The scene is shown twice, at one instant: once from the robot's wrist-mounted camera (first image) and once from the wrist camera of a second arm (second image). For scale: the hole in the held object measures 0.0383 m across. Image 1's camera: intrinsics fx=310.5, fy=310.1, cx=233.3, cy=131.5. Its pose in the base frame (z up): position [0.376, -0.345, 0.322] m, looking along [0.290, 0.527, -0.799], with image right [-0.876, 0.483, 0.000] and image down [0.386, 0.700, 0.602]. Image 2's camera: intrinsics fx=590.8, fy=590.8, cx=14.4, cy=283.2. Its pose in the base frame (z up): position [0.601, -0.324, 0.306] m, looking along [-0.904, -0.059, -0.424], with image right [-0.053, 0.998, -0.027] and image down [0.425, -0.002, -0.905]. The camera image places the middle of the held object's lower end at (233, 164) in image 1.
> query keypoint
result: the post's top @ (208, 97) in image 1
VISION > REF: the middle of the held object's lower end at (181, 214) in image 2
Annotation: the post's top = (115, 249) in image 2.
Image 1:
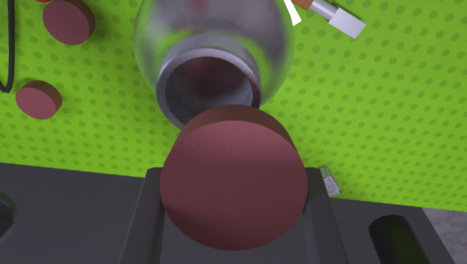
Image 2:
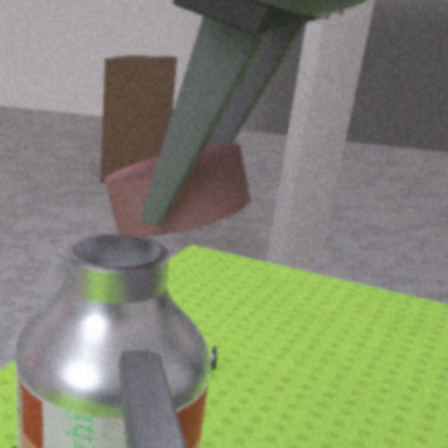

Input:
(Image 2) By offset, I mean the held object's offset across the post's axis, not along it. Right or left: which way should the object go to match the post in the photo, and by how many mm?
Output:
Left, 20.9 mm

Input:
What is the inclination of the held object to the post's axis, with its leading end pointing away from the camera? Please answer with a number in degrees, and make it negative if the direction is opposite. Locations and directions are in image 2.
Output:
-5

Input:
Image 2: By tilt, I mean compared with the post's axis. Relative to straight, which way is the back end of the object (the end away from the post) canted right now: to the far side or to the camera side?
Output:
Far side

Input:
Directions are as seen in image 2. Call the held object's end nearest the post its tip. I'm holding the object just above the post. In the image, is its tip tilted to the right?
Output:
Yes

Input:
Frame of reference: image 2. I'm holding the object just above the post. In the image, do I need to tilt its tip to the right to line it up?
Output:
No
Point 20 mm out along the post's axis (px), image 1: (204, 132)
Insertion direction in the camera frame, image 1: [0.00, -0.60, 0.80]
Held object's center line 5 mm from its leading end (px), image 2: (178, 200)
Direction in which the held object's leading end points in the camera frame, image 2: [0.28, 0.92, 0.26]
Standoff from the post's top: 13.0 mm
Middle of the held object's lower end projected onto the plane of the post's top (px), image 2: (178, 251)
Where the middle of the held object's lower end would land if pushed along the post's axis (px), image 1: (233, 141)
